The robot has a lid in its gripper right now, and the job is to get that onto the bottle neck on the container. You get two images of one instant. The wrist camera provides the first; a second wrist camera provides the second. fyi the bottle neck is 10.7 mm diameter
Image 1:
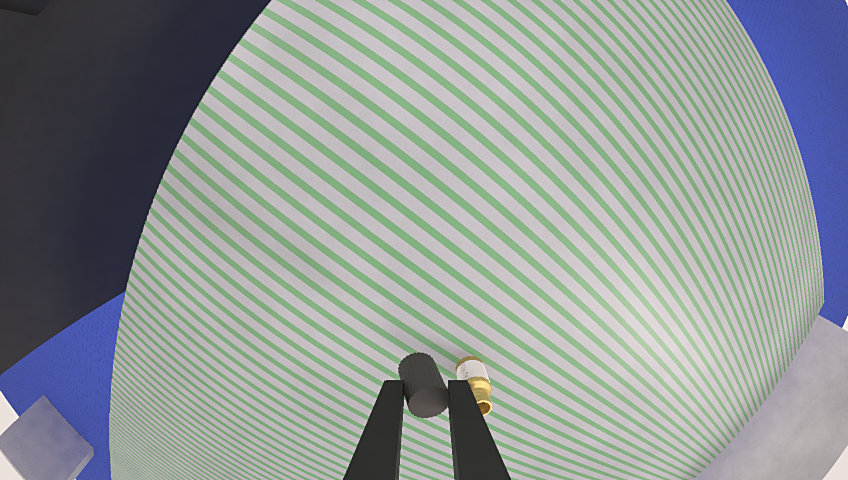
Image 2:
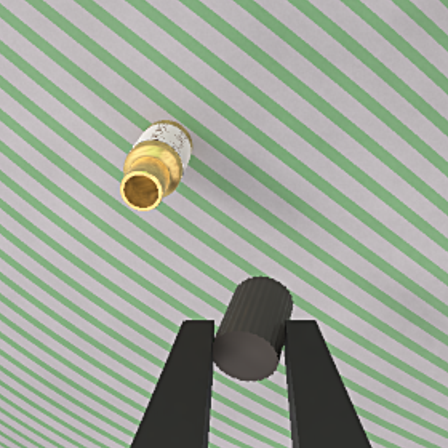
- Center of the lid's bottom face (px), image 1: (416, 367)
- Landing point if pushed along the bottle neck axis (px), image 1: (416, 363)
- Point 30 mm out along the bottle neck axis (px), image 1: (494, 457)
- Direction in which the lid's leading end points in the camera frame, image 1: [-0.22, -0.25, 0.94]
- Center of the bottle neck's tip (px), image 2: (141, 191)
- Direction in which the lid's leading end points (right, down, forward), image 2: [0.22, -0.25, 0.94]
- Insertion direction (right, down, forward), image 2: [0.05, -0.26, 0.97]
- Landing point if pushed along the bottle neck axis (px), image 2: (263, 294)
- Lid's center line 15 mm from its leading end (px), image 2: (250, 337)

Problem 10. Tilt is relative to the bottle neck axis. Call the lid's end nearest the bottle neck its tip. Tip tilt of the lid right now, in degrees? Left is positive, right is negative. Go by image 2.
-9.8°

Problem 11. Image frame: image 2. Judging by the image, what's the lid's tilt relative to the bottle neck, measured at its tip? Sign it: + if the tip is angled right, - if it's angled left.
9.8°

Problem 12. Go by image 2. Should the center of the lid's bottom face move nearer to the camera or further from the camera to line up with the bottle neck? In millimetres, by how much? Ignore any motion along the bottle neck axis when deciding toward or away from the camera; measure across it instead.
21.1 mm nearer

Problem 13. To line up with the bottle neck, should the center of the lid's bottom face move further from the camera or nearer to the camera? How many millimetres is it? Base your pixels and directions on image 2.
21.1 mm nearer
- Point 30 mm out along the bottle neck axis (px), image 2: (105, 256)
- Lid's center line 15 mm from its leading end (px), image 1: (425, 390)
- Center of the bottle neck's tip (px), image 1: (481, 408)
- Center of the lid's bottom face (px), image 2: (263, 301)
